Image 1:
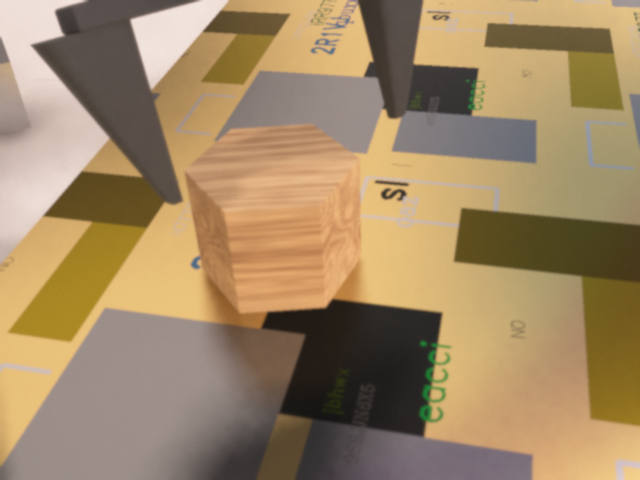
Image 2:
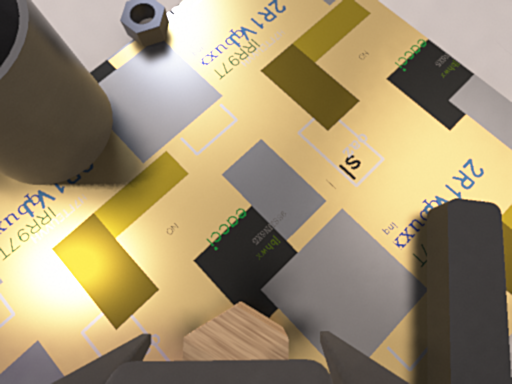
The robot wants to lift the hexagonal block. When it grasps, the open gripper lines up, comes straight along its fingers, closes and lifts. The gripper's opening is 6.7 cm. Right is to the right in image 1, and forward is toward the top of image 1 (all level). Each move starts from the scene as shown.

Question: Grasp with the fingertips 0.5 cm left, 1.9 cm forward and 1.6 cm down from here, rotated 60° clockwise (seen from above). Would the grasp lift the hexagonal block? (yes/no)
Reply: yes

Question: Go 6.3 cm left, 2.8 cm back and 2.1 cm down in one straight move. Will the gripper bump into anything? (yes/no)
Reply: yes

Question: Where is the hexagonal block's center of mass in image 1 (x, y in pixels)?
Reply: (277, 215)

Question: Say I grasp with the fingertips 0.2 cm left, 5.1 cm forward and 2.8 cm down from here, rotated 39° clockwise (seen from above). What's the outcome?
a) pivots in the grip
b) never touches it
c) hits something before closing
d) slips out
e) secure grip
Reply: b

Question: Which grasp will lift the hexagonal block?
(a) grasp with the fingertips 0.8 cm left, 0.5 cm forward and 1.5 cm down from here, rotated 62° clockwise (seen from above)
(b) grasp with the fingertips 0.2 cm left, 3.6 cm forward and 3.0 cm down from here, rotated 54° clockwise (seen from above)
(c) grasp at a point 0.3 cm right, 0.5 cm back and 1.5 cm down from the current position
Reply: (a)

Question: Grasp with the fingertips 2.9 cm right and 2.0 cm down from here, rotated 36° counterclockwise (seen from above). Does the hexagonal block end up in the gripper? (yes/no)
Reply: no

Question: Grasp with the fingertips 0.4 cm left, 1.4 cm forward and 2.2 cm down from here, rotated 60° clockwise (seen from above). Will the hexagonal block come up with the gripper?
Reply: Yes

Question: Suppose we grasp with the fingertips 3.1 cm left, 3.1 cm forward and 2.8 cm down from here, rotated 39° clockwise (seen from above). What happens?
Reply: A finger hits the hexagonal block on the way in.

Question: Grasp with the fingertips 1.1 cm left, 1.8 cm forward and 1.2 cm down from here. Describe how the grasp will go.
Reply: It's held firmly, and lifts cleanly.

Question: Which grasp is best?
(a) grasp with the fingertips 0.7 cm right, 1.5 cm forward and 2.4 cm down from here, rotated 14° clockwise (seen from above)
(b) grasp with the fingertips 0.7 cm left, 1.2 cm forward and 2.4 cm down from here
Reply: (b)
